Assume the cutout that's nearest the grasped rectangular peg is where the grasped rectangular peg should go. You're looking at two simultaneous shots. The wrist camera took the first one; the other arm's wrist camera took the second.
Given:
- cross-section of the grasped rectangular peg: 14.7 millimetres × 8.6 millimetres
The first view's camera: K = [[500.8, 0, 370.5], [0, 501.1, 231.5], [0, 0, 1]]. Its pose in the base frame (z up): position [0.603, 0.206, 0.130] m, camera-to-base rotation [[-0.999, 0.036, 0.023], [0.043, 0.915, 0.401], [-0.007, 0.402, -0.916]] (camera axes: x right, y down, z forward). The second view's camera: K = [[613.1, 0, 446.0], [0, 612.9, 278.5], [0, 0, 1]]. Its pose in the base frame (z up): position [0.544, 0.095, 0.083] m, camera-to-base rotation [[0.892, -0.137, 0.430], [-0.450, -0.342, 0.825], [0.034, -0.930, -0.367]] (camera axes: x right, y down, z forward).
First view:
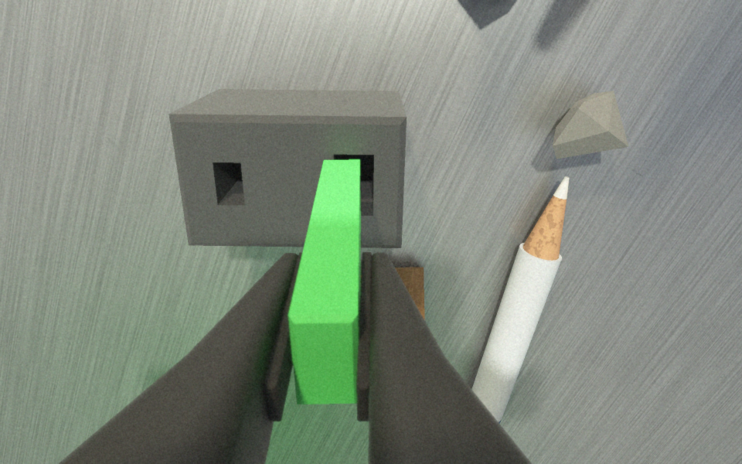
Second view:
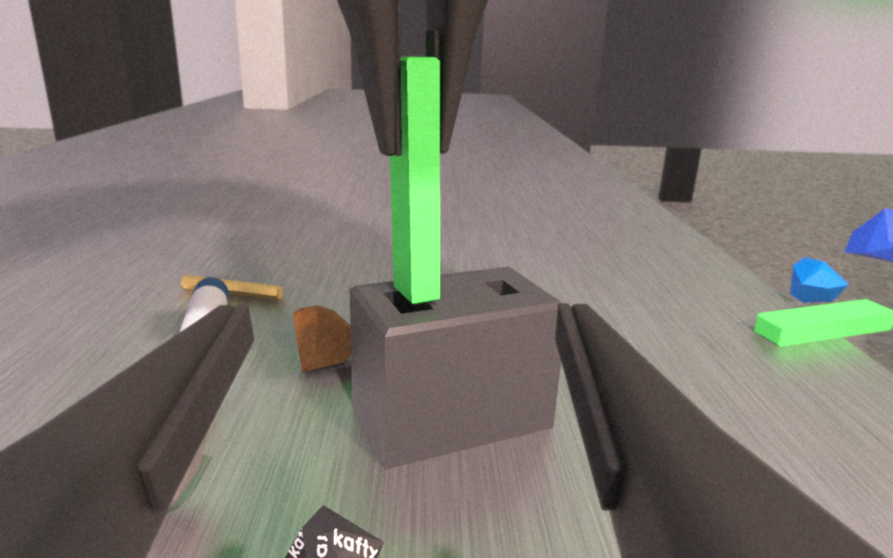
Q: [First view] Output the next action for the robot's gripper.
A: Move the grasped rectangular peg 2.6 mm right. Then push it straight in.

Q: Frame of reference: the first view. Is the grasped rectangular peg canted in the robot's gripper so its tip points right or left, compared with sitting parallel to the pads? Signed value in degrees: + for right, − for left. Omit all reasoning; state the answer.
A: -1

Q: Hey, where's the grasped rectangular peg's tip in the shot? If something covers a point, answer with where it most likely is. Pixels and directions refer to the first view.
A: (342, 187)

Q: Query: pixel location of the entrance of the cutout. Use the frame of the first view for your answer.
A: (353, 185)

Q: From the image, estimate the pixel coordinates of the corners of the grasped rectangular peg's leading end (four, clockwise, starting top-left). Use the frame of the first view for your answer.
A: (327, 162), (356, 161), (357, 212), (329, 212)

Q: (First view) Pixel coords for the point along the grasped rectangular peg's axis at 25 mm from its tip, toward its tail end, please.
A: (338, 231)

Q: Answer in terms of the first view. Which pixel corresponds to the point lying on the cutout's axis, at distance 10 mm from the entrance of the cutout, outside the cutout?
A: (352, 199)

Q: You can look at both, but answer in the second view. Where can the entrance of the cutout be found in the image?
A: (407, 300)

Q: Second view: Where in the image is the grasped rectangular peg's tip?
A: (416, 294)

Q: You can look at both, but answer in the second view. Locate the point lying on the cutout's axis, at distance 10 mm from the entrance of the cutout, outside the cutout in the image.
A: (408, 268)

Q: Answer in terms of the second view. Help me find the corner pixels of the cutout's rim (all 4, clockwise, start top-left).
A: (383, 292), (414, 288), (434, 309), (401, 314)

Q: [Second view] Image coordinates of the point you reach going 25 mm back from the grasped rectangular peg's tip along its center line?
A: (414, 211)

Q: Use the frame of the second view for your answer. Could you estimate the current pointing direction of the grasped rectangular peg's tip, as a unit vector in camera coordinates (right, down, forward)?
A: [0.00, 0.94, 0.35]

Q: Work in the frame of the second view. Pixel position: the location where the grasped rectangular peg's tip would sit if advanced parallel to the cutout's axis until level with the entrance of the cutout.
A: (416, 299)

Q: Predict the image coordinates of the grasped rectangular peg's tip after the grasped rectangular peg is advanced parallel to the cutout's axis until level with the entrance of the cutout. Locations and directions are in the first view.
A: (343, 185)
